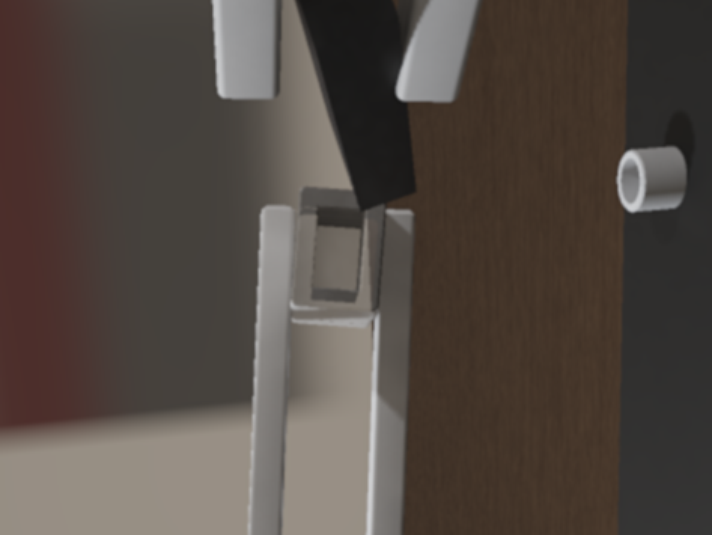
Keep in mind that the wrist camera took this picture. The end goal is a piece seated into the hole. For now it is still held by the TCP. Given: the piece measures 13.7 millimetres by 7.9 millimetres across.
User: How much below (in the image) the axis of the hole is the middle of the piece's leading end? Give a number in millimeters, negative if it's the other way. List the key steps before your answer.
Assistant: Tip at (372, 155), hole at (339, 248)
Gap along the axis ≈ 54.5 mm
Pushed straight in, it lands at (352, 236)
Its miss has a component of 12.2 px toward the top of the picture
Scale that way ≈ 5.58 px/mm
Offset = 12.2 / 5.58 = 2.2 mm
Final answer: -2.2

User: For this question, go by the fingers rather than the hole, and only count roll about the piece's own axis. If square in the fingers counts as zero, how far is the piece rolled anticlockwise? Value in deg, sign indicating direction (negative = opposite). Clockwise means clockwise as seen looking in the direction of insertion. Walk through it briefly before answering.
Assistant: Across its tip, its midline runs from (344, 165) to (400, 145)
Square in the fingers, that would run from (343, 156) to (402, 154)
So it's rolled about 19° anticlockwise
Final answer: +19

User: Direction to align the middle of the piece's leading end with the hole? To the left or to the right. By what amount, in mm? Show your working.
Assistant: Tip at (372, 155), hole at (339, 248)
Gap along the axis ≈ 54.5 mm
Pushed straight in, it lands at (352, 236)
Its miss has a component of 13.3 px to the right
Scale that way ≈ 5.6 px/mm
Offset = 13.3 / 5.6 = 2.4 mm
Final answer: Left, 2.4 mm

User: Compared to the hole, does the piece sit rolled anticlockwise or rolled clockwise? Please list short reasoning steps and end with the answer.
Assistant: Across its tip, its midline runs from (344, 165) to (400, 145)
Matched to the hole, that would run from (343, 154) to (402, 156)
So it's rolled about 23° anticlockwise
Final answer: Anticlockwise

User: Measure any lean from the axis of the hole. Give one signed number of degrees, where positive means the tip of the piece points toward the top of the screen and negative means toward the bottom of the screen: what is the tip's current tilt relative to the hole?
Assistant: -3

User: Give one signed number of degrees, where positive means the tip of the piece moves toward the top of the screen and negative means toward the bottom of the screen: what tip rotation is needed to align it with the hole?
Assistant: 3

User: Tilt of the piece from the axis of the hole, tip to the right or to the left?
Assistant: Right
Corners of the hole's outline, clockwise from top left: (318, 206), (366, 210), (359, 290), (312, 286)
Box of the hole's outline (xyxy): [312, 206, 366, 290]
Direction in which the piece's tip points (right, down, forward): [0.16, 0.07, 0.99]
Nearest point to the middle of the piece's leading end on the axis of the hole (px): (354, 171)
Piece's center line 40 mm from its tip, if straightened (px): (398, 50)
